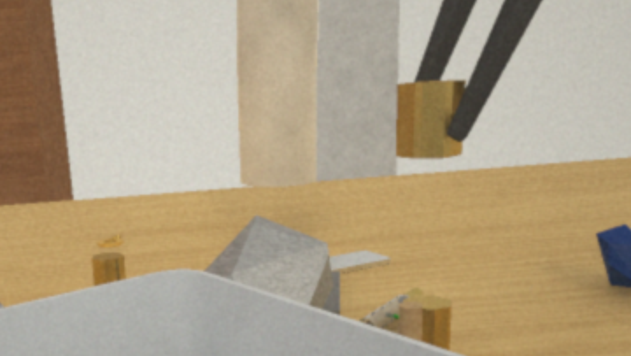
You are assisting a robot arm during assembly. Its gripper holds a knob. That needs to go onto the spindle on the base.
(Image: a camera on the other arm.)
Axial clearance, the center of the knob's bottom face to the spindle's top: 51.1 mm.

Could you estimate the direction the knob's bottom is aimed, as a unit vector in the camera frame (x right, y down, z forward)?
[0.07, 0.96, 0.28]

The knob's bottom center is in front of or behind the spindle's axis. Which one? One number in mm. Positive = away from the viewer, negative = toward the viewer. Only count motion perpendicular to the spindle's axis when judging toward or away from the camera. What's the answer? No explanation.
2.2

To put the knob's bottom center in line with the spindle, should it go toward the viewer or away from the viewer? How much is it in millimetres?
toward, 2.2 mm

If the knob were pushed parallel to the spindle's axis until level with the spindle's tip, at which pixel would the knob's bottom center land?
(423, 303)

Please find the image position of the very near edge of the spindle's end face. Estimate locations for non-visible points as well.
(410, 308)

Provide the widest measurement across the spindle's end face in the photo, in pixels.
24 px

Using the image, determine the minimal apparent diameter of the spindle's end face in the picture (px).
7 px

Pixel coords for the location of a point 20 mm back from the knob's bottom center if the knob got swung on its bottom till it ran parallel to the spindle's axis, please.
(429, 91)

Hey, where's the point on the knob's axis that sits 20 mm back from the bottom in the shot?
(430, 91)

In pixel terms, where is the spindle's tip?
(410, 305)

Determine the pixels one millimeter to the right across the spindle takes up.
3.1

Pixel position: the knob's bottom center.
(428, 154)

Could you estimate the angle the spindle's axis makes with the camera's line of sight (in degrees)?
71°
